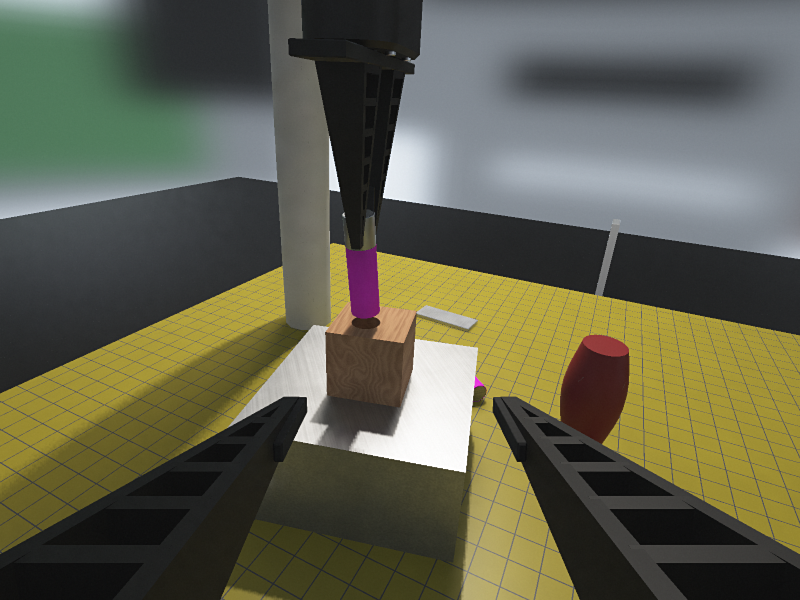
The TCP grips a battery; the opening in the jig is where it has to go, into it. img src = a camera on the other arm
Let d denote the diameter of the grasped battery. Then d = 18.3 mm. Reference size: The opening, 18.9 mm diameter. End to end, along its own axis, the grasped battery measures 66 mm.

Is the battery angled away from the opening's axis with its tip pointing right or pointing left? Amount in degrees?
4.3° right

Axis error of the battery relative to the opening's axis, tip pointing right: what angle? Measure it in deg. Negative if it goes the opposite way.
4.3

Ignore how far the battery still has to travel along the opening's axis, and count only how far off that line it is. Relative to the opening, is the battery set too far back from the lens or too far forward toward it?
Too far forward toward the lens, 3.2 mm.

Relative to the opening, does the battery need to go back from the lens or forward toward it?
Back from the lens, 3.2 mm.

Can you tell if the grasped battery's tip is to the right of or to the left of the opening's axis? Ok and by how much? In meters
0.0004 m left
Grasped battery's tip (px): (365, 311)
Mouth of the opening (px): (366, 322)
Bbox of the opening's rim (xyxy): [351, 315, 380, 329]
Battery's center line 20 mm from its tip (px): (363, 283)
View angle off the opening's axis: 62.8°
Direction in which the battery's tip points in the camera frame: [0.03, 0.87, 0.50]
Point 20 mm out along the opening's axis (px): (366, 294)
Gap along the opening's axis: 0.0095 m
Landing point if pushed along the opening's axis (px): (365, 324)
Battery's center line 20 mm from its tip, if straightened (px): (366, 282)
